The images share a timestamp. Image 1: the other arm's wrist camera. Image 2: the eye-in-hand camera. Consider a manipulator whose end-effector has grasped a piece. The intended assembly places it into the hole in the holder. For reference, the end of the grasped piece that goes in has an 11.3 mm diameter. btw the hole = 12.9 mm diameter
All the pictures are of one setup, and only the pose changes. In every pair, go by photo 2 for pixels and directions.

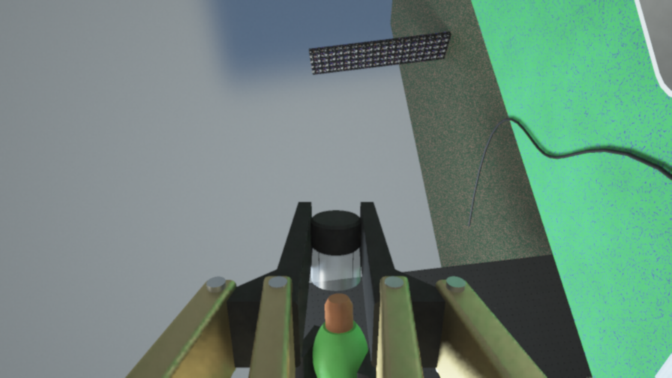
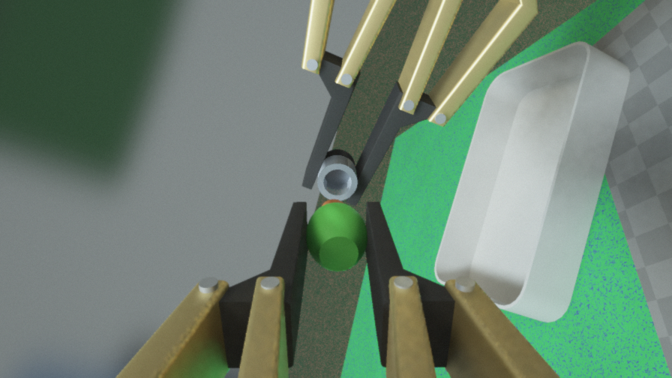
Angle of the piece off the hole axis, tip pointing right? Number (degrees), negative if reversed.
-3

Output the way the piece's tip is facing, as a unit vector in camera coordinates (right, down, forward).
[-0.05, -0.34, 0.94]

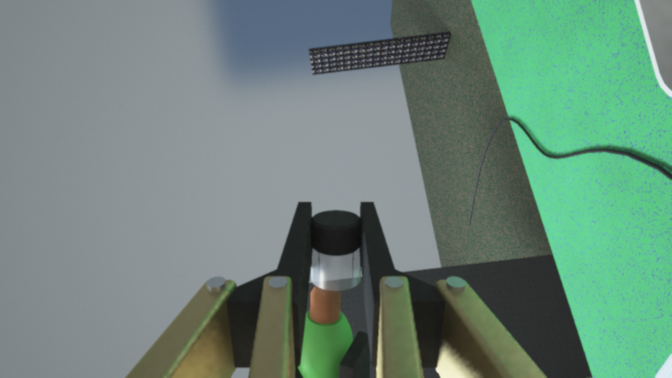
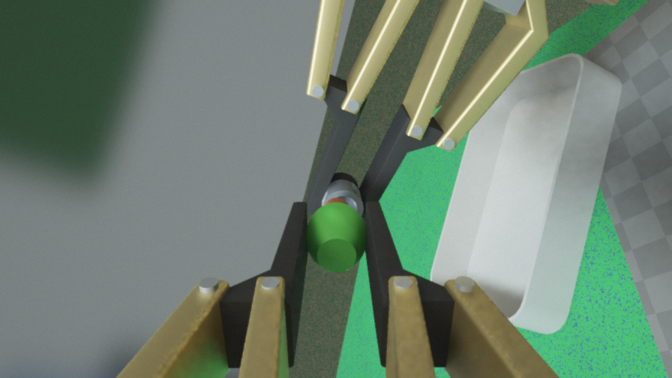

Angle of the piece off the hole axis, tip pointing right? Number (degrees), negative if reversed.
2

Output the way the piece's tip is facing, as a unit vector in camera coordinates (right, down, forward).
[0.00, -0.38, 0.93]

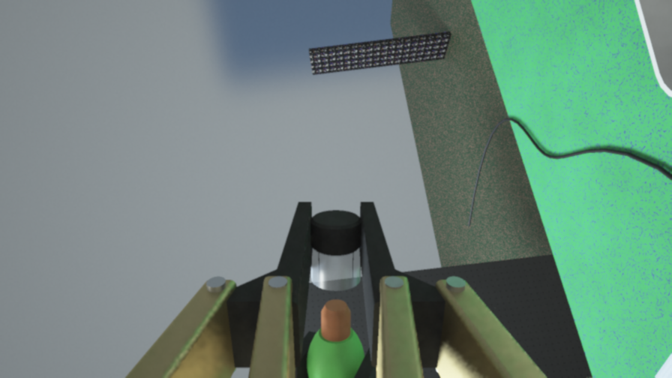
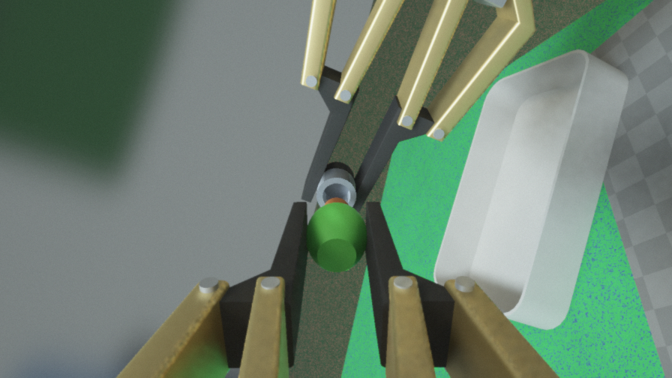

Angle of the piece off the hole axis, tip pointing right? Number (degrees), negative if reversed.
0

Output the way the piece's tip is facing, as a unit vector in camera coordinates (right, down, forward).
[0.00, -0.38, 0.93]
